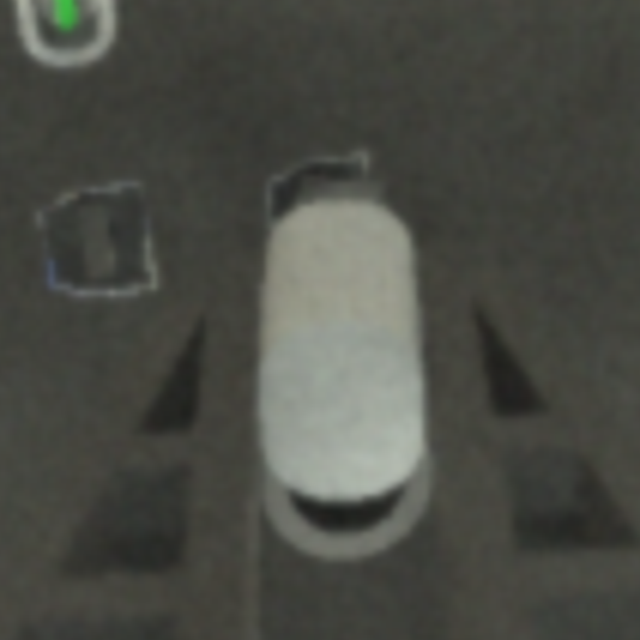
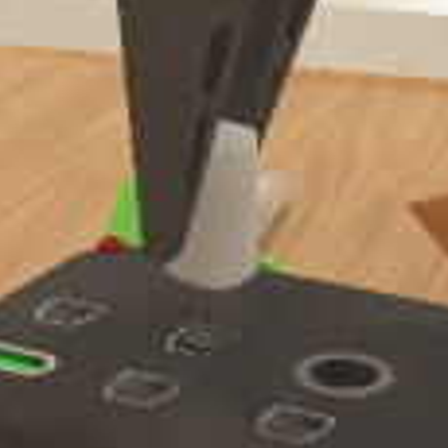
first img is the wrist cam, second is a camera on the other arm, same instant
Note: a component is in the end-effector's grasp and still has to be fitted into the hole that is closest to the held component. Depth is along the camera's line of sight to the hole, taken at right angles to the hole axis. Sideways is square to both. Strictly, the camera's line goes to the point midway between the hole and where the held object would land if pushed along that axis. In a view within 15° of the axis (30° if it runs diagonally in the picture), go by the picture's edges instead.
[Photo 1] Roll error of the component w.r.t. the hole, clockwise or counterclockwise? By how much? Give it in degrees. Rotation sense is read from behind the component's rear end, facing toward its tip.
3 deg clockwise
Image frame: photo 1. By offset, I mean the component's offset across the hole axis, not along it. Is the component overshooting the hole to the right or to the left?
right
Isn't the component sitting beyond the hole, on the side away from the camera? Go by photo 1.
Yes
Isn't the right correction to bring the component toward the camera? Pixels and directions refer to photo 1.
Yes
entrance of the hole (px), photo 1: x=320, y=213
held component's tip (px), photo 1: x=340, y=226
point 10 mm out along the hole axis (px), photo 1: x=335, y=249
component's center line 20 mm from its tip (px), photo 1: x=341, y=322
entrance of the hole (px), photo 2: x=199, y=342
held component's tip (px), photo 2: x=210, y=336
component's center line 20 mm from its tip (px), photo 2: x=210, y=223
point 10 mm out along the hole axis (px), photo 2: x=200, y=282
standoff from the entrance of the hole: 0.7 mm
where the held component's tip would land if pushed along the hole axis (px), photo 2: x=210, y=340
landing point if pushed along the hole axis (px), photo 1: x=339, y=223
